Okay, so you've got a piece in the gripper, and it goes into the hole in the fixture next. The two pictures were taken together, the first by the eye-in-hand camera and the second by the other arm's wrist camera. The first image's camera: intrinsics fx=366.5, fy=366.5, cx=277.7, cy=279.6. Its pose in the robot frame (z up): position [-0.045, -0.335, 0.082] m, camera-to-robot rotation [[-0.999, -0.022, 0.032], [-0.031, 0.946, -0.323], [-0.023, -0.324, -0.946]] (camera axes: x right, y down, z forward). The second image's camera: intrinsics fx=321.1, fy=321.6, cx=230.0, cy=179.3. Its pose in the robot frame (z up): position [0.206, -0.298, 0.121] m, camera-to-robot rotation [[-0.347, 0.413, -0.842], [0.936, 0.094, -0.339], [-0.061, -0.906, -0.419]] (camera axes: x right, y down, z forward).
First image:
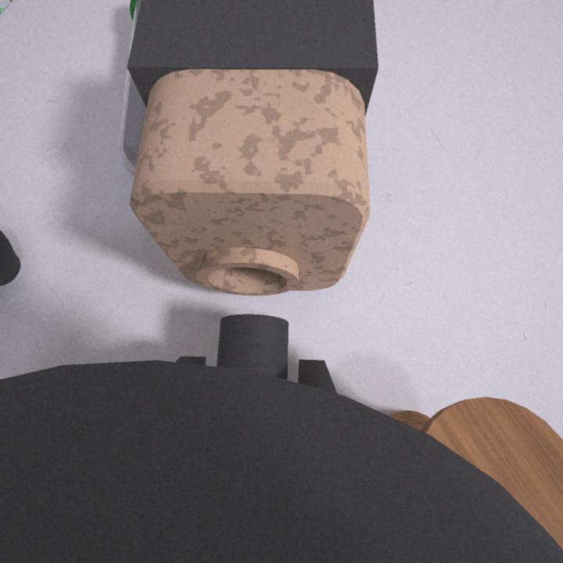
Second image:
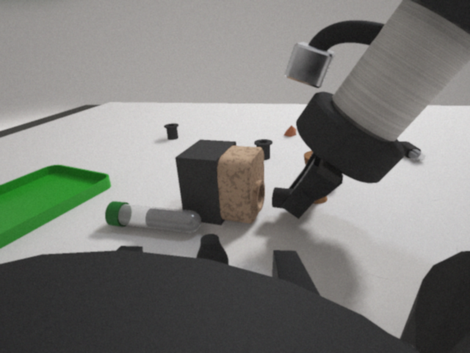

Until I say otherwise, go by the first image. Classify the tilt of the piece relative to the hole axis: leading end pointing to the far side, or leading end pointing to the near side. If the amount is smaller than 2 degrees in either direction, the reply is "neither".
neither

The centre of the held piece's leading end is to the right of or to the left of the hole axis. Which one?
right

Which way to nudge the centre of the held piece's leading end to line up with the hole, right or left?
left

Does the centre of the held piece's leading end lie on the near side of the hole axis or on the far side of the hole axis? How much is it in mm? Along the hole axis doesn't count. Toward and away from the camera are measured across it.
1 mm to the far side
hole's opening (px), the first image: x=247, y=281
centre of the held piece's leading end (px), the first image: x=254, y=322
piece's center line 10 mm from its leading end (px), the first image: x=252, y=360
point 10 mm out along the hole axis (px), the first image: x=245, y=317
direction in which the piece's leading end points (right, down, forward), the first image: [0.03, -0.95, 0.32]
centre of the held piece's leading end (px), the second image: x=274, y=197
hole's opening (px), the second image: x=261, y=196
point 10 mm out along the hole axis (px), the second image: x=272, y=197
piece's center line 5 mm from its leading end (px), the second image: x=279, y=197
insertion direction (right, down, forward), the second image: [-0.94, -0.09, 0.34]
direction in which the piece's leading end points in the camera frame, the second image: [-0.94, -0.09, 0.34]
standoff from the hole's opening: 11 mm
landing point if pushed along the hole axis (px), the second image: x=262, y=195
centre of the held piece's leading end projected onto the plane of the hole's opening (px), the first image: x=256, y=282
